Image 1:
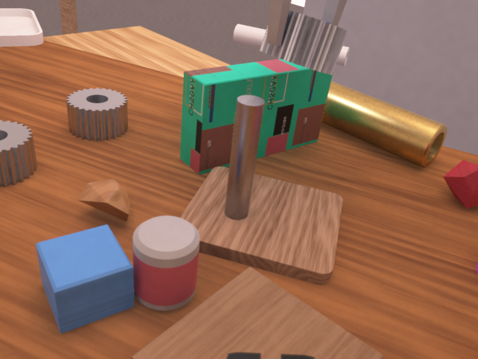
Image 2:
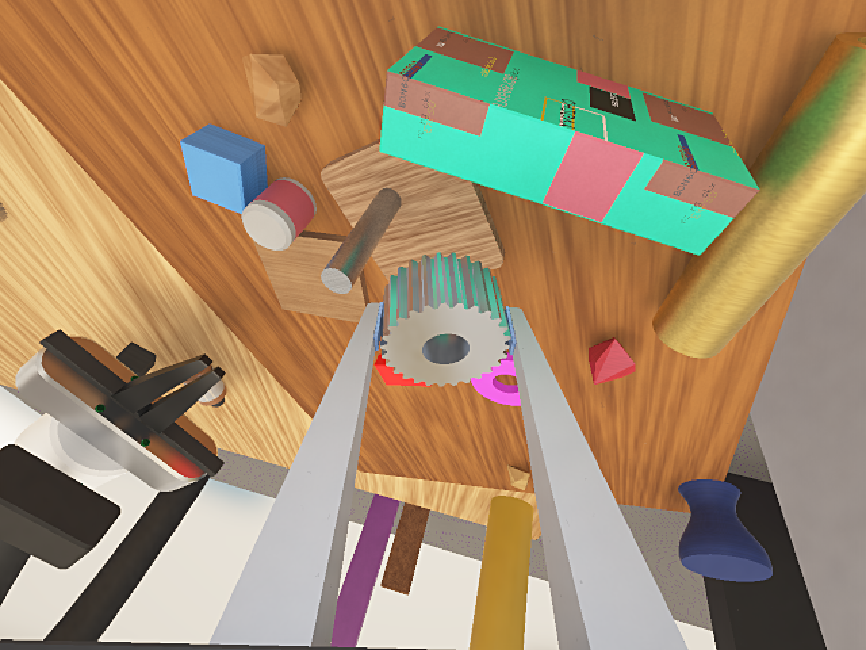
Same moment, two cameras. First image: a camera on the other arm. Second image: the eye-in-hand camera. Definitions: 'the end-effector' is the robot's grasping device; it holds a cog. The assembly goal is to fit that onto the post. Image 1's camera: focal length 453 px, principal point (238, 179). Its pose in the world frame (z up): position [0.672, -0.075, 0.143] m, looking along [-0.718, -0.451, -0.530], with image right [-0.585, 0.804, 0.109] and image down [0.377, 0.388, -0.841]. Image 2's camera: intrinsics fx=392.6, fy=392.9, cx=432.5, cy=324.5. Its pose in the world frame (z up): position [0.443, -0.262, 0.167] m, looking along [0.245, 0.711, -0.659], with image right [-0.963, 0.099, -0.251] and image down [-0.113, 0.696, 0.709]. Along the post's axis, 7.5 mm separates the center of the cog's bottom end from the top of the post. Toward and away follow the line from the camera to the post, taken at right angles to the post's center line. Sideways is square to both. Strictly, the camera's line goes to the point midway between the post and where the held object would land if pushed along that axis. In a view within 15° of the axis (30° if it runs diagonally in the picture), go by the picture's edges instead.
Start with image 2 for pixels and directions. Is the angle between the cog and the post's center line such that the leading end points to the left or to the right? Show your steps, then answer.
Leading end at (441, 299)
20 mm back along its center line: (445, 346)
If it were straight, that would be at (425, 344)
The difference has a component of 18.3 px to the right
At about 3.37 px/mm, that's 18.3 / 3.37 = 5.4 mm
Its tail end leans asin(5.4 / 20) = 16° that way, so its leading end points to the left
Answer: left
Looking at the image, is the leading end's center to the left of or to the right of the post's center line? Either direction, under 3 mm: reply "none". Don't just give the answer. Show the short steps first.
Leading end at (441, 299), post at (336, 281)
Gap along the axis ≈ 7.5 mm
Pushed straight on, it lands at (446, 284)
Its miss has a component of 99.6 px to the right
Scale that way ≈ 2.84 px/mm
Offset = 99.6 / 2.84 = 35.1 mm
Answer: right
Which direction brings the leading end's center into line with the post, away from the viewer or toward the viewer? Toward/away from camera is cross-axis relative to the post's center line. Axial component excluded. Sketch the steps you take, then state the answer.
Image 2: leading end at (441, 299), post at (336, 281)
Image 1: leading end at (295, 62), post at (250, 100)
Let g be the gap along the axis, d the offset away from image 2's camera, and s the offset to the right in image 2
s ≈ 35.0 mm
In image 2 it looks -13.5 mm out along the axis: 0.76 g + 0.64 d - 0.1 s = -13.5
In image 1 it looks 21.2 mm out along the axis: 0.93 g - 0.33 d + 0.17 s = 21.2
Solving: g = 7.6 mm, d = -24.7 mm
Answer: away
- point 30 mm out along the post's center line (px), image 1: (260, 30)
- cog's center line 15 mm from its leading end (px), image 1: (306, 32)
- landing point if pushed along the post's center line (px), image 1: (293, 77)
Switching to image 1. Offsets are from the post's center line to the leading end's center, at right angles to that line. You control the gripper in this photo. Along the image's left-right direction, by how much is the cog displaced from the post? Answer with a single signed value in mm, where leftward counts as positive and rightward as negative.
-17.7 mm
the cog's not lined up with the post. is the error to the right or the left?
to the right
